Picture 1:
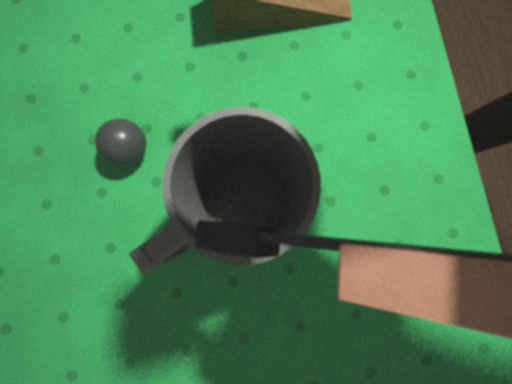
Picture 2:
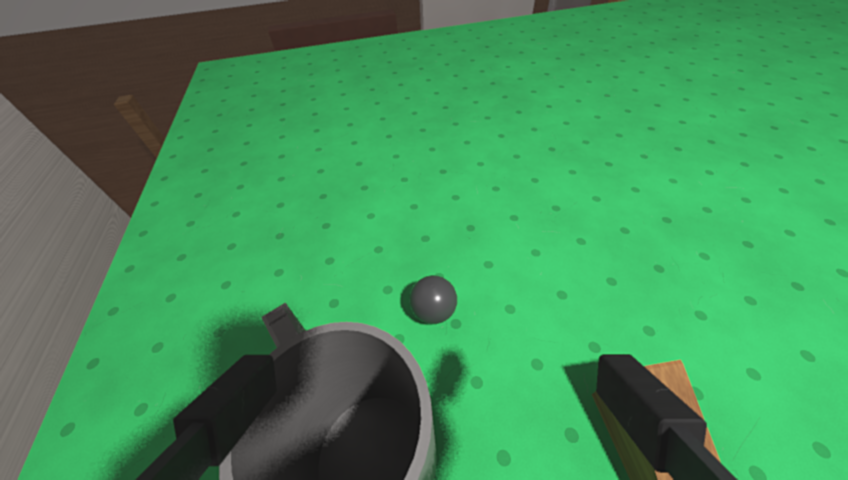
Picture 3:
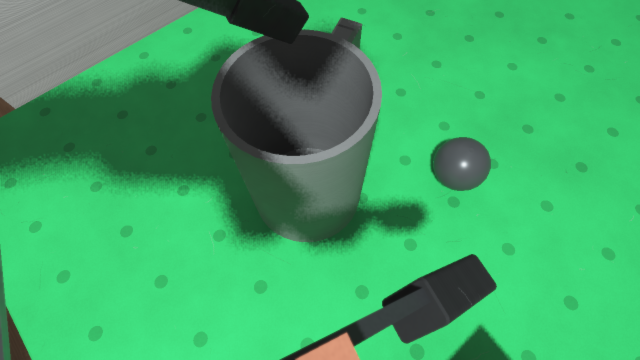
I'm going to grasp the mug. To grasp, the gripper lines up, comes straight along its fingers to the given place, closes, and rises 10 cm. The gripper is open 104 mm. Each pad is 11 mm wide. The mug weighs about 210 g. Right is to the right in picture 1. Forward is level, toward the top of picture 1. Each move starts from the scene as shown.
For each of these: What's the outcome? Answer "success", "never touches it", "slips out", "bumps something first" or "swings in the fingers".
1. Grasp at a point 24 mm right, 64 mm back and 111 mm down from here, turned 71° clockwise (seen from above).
bumps something first
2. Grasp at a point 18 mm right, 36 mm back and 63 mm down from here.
success
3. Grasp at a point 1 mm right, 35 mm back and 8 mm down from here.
success
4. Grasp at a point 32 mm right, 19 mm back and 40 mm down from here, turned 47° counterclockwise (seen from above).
slips out
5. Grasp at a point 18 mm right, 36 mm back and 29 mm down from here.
success
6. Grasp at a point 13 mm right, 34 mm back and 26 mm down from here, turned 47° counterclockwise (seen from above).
success
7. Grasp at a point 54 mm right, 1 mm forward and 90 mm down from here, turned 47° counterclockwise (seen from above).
never touches it
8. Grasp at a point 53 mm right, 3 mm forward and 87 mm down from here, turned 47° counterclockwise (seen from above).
never touches it
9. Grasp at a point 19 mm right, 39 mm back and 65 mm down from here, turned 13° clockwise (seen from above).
success
